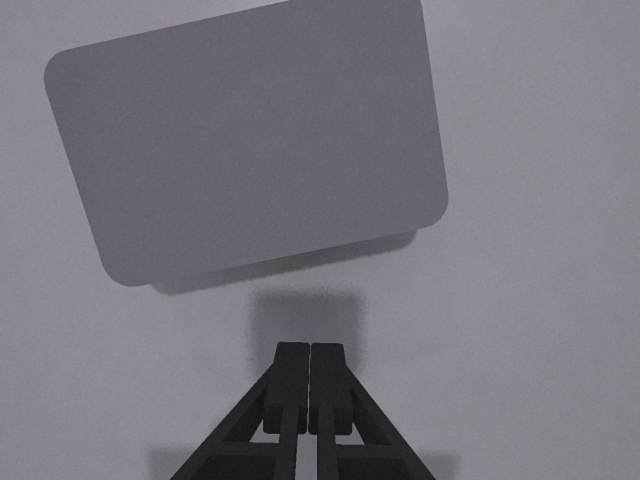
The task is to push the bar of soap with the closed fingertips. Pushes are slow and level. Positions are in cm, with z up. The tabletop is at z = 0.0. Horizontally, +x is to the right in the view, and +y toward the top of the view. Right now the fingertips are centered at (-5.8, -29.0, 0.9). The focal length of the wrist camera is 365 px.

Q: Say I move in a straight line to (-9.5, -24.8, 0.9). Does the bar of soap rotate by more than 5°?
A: Yes.
